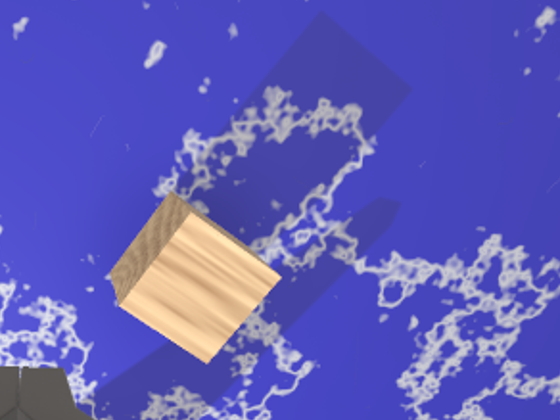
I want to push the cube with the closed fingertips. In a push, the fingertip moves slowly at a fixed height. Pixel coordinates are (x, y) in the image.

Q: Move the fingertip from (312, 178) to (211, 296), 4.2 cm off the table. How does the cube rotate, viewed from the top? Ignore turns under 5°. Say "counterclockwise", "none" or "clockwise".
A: clockwise
